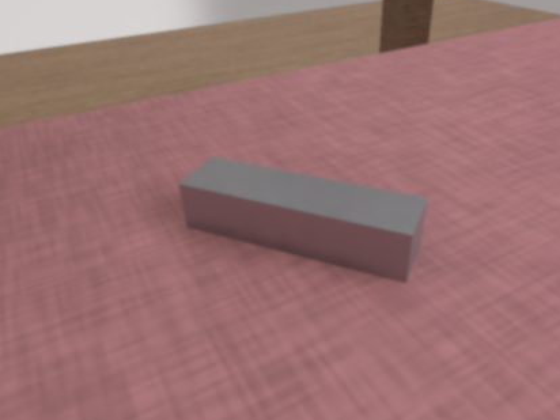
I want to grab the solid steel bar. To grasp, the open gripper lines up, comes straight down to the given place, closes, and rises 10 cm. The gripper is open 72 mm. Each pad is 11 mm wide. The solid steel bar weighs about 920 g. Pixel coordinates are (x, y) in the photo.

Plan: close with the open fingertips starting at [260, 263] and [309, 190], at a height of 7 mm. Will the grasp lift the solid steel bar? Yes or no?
Yes
